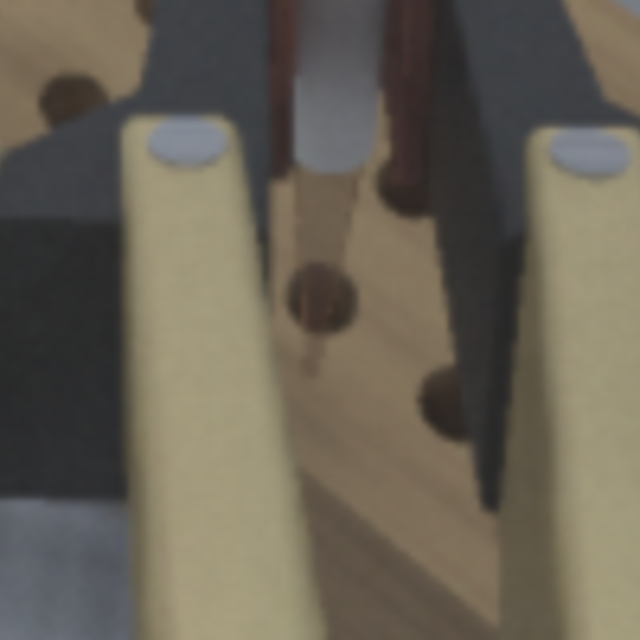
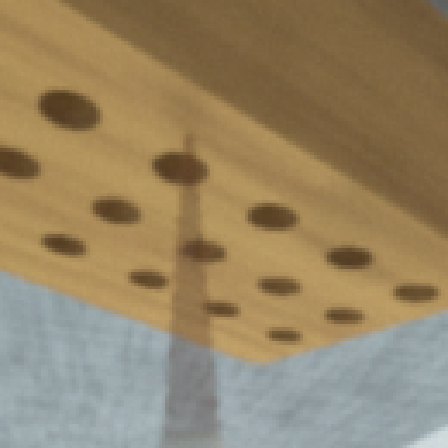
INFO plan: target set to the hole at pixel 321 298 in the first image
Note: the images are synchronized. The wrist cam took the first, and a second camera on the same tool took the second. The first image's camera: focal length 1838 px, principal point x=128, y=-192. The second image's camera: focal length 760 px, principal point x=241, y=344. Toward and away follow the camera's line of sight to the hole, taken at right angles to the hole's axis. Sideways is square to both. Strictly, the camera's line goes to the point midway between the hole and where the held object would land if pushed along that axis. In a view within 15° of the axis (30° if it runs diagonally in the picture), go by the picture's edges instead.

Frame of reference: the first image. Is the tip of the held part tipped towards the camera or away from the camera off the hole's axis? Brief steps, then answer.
Tip at x=311, y=373
50 mm back along its center line: x=336, y=45
If it were straight, that would be at x=421, y=159
The difference has a component of 72.1 px away from the camera
At about 10.68 px/mm, that's 72.1 / 10.68 = 6.8 mm
Its back end leans asin(6.8 / 50) = 8° that way, so its tip points towards the camera
Final answer: towards
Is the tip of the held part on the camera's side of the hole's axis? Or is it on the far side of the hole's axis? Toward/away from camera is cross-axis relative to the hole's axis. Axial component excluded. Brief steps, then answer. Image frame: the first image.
The first image: tip at x=311, y=373, hole at x=321, y=298
The second image: tip at x=189, y=136, hole at x=180, y=169
Let g be the gap along the axis, d the offset away from the first image's camera, and s the offset to the right in the first image
s ≈ 2.4 mm
In the first image it looks -7.0 mm out along the axis: 0.41 g + 0.91 d - 0.01 s = -7.0
In the second image it looks -4.1 mm out along the axis: 0.84 g + 0.51 d - 0.19 s = -4.1
Solving: g = 0.4 mm, d = -7.9 mm
Final answer: camera's side
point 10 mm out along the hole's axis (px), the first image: x=339, y=261
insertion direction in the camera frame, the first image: [-0.09, 0.59, 0.80]
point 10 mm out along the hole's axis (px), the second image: x=171, y=234
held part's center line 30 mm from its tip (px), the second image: x=191, y=374
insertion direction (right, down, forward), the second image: [0.10, -0.93, 0.35]
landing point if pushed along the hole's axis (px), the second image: x=189, y=134
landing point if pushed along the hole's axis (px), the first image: x=311, y=374
